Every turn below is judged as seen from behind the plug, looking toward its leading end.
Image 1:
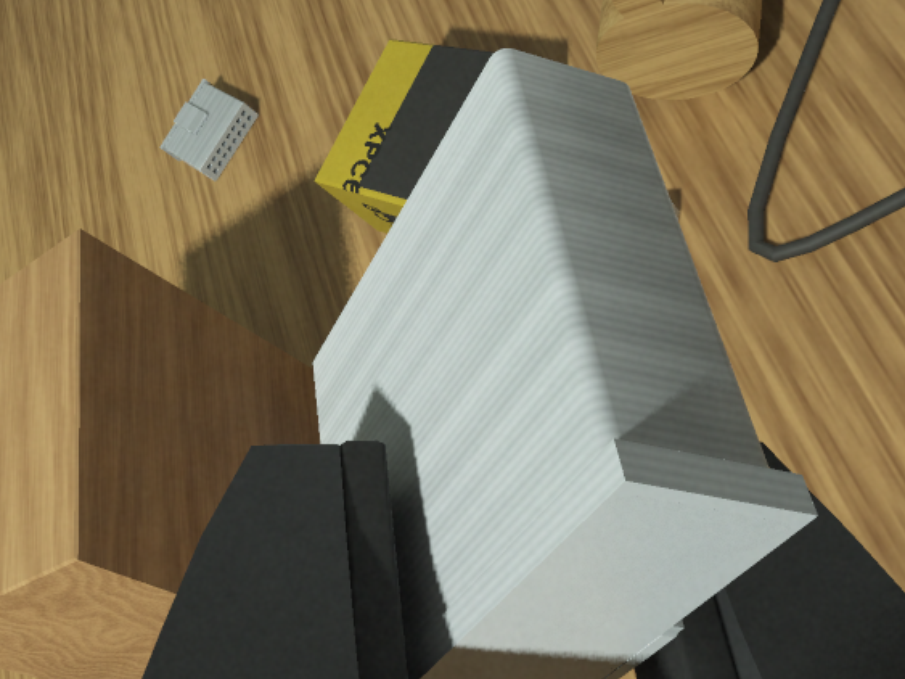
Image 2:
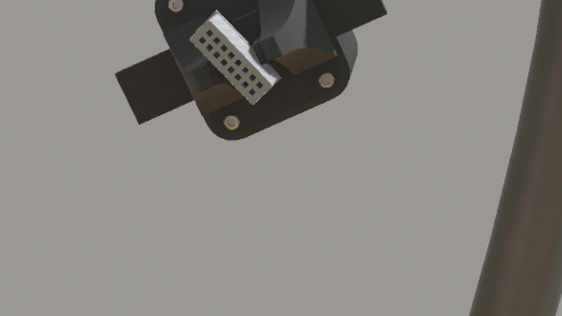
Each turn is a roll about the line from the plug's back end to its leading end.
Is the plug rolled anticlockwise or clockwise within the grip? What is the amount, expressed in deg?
19.5° clockwise

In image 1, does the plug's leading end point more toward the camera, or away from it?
away
